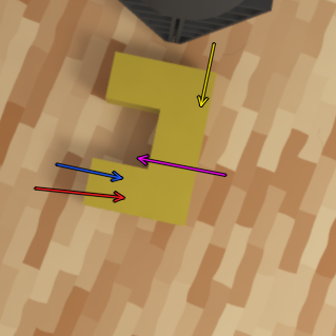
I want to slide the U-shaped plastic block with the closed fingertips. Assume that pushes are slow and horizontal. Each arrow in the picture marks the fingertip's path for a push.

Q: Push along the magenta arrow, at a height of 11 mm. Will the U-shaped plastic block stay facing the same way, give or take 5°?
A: No.
